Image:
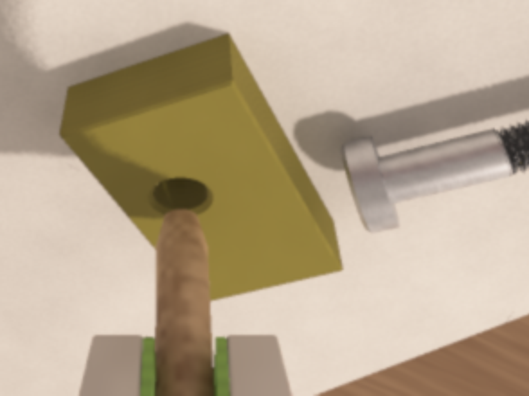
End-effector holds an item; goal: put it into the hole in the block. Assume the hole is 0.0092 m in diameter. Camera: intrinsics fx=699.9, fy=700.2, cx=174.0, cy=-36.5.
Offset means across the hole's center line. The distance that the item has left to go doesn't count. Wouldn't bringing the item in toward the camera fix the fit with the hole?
Yes
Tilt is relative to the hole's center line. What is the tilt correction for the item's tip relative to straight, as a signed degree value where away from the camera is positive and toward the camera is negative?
+6°
